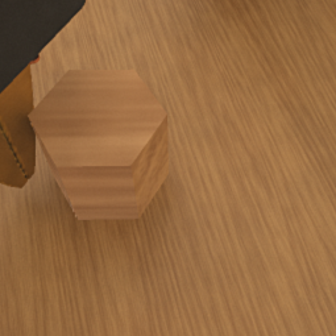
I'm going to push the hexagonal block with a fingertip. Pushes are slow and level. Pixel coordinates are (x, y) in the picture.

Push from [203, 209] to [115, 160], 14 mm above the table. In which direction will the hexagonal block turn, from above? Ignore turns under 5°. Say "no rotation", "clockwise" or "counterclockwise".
no rotation
